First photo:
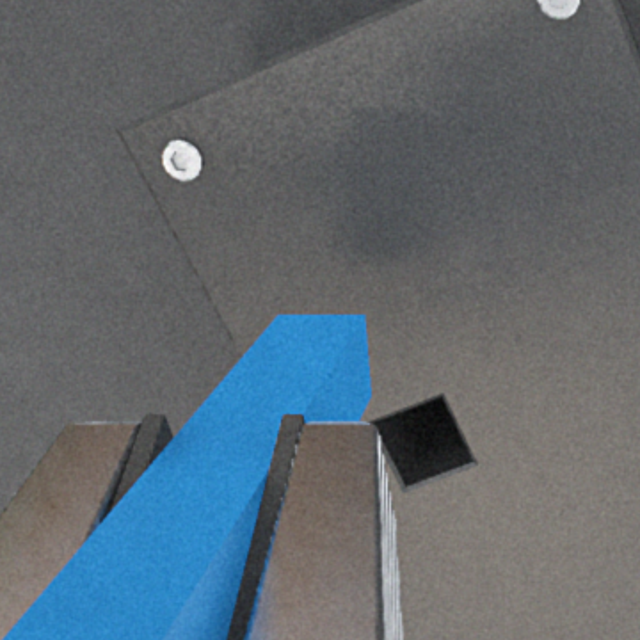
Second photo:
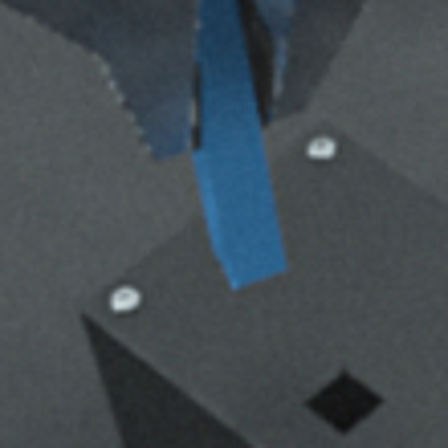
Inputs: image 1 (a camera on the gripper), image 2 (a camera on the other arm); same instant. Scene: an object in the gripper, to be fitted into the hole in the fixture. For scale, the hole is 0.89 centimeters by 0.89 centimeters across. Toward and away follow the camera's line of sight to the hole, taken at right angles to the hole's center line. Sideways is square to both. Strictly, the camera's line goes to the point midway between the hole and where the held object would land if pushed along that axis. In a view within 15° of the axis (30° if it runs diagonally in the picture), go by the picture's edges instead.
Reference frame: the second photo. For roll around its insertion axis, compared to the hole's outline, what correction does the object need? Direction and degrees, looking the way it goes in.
Counterclockwise 22°
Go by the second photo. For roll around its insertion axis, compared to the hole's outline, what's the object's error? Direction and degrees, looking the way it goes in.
Clockwise 22°
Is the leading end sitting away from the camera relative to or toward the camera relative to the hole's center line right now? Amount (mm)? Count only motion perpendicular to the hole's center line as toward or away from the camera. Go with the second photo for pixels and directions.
15 mm away
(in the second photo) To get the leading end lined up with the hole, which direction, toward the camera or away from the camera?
toward
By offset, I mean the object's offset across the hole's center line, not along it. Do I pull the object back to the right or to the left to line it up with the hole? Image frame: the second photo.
right
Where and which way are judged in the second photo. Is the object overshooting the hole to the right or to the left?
left
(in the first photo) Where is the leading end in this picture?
(325, 355)
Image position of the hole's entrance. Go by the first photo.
(423, 444)
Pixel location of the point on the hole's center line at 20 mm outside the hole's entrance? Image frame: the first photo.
(396, 518)
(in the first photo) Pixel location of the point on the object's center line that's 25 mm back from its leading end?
(261, 454)
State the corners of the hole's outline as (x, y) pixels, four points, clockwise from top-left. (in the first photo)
(372, 424), (441, 397), (473, 463), (405, 488)
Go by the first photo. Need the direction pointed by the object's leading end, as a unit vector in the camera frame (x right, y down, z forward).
[0.00, -0.41, 0.91]
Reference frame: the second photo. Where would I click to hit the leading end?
(250, 259)
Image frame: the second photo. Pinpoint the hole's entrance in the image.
(344, 400)
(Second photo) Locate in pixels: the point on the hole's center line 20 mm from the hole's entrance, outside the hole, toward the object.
(330, 316)
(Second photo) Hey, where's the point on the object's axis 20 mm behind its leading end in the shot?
(230, 165)
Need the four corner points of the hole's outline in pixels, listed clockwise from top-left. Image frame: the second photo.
(303, 401), (344, 367), (385, 398), (344, 433)
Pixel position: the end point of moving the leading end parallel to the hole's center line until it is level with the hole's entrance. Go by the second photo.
(266, 336)
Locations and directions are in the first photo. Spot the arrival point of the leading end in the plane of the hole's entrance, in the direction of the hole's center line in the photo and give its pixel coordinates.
(359, 304)
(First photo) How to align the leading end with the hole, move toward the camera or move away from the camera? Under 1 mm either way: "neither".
away
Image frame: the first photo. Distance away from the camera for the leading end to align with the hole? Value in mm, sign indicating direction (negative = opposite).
12
